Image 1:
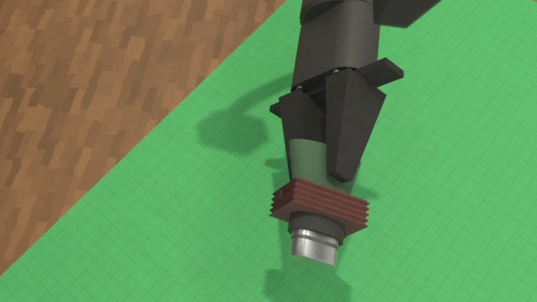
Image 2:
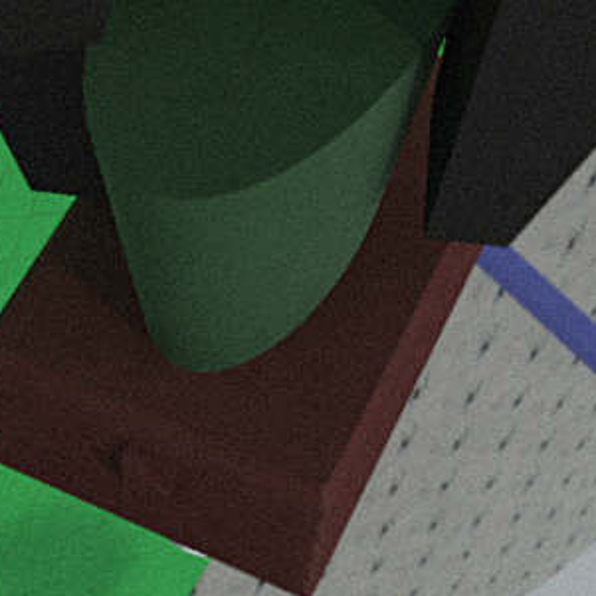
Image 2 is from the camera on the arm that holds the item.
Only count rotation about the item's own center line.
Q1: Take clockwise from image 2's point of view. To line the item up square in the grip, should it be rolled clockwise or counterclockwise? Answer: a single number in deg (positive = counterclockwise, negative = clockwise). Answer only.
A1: 19

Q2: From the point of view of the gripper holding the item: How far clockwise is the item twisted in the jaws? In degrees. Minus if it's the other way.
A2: 19

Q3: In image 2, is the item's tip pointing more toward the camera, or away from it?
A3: away

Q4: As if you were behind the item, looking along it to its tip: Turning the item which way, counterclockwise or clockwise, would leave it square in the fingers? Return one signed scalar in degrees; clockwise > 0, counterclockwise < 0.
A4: -19
